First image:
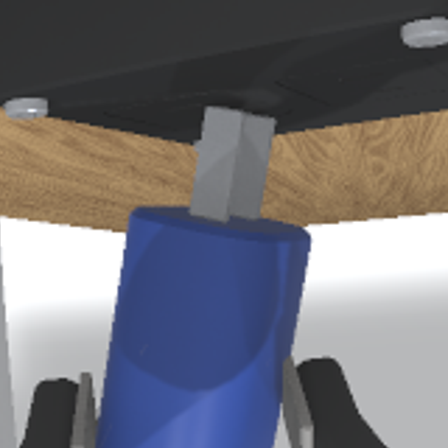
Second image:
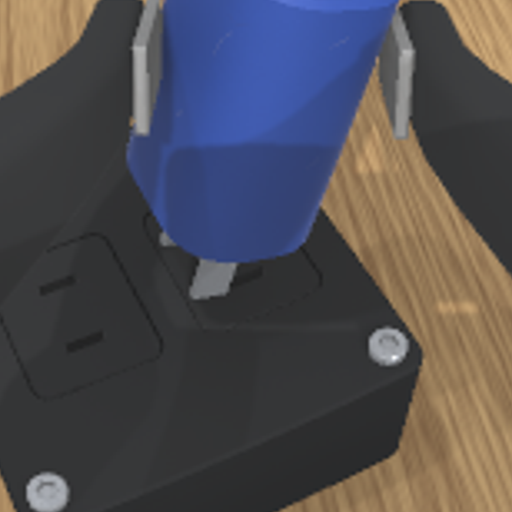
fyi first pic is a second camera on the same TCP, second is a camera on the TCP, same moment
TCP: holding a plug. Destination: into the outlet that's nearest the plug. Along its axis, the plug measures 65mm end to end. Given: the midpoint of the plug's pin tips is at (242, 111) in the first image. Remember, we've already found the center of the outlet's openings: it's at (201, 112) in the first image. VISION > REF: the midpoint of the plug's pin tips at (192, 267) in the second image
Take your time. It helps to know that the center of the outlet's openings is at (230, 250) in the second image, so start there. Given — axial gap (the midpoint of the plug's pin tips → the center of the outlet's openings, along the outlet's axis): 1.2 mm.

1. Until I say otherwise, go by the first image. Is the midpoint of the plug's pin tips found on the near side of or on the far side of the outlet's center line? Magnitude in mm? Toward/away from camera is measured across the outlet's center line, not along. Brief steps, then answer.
The first image: tip at (242, 111), outlet at (201, 112)
The second image: tip at (192, 267), outlet at (230, 250)
Let g be the gap along the axis, d the offset away from the first image's camera, and s the offset to the right in the first image
s ≈ 6.7 mm
In the first image it looks 0.4 mm out along the axis: 0.98 g + 0.18 d = 0.4
In the second image it looks -3.0 mm out along the axis: 0.59 g + 0.81 d - 0.02 s = -3.0
Solving: g = 1.2 mm, d = -4.4 mm
Answer: 4.4 mm to the near side
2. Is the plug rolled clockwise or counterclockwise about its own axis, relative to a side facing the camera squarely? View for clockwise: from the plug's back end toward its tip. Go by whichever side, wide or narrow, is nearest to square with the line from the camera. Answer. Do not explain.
Counterclockwise
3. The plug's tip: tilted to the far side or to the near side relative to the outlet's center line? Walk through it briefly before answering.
If it were straight, the plug would be seen about 80° from end-on
It's seen about 89° from end-on
Its back end leans 89 - 80 = 9° to the far side, so its tip points to the near side
Answer: Near side
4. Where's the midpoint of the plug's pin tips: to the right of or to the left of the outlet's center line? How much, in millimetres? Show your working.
Tip at (242, 111), outlet at (201, 112)
Gap along the axis ≈ 1.2 mm
Pushed straight in, it lands at (241, 104)
Its miss has a component of 40.8 px right
Scale that way ≈ 6.1 px/mm
Offset = 40.8 / 6.1 = 6.7 mm
Answer: 6.7 mm right
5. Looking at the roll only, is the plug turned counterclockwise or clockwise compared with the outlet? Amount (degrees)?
2 degrees clockwise
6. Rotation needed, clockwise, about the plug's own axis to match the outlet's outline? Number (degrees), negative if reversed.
-2
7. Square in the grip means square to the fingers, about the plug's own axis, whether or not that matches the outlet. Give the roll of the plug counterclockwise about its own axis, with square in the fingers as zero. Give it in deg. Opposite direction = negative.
28
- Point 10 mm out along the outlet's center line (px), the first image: (206, 172)
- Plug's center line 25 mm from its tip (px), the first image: (217, 263)
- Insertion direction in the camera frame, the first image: [-0.08, -0.99, 0.09]
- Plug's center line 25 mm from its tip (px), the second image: (227, 158)
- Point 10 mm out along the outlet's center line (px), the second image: (230, 215)
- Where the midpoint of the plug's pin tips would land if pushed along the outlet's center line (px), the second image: (192, 271)
